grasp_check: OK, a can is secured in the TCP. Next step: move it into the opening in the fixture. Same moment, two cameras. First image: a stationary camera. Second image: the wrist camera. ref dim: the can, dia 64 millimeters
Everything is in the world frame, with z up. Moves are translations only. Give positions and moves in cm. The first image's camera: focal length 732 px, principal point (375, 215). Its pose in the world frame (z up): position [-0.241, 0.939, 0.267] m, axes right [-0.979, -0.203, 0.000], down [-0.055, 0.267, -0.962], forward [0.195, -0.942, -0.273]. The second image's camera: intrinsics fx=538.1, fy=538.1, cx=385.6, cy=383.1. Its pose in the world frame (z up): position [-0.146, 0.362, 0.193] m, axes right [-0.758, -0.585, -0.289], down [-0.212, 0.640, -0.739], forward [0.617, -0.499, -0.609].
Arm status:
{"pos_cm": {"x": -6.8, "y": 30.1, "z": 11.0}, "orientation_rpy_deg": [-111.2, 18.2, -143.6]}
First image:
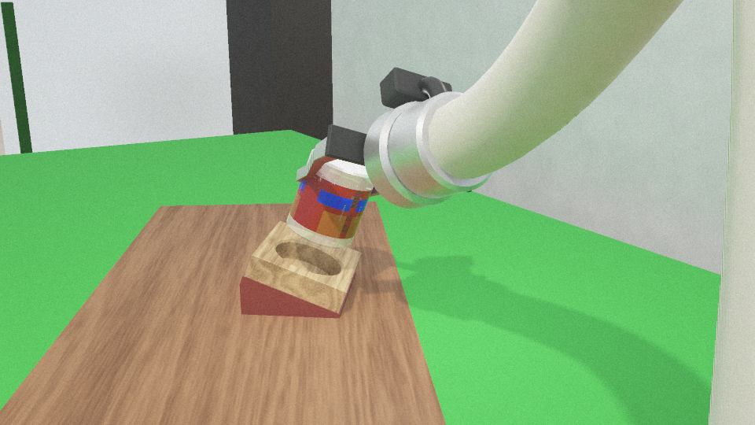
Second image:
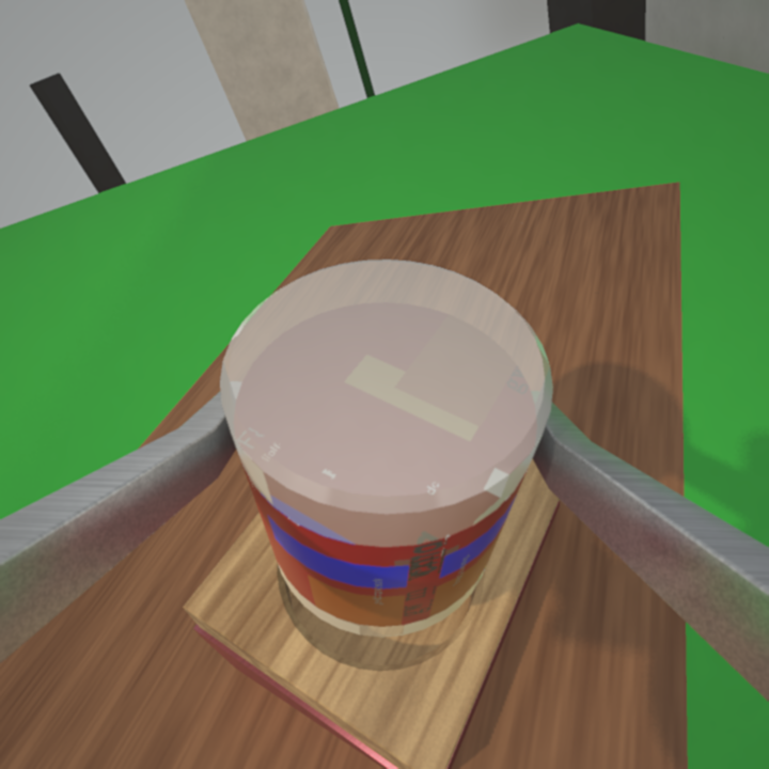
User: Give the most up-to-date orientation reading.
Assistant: [-111.2, 18.2, -143.6]
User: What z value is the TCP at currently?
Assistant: 11.0
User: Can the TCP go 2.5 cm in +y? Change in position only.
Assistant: {"x": 0.0, "y": 2.5, "z": 0.0}
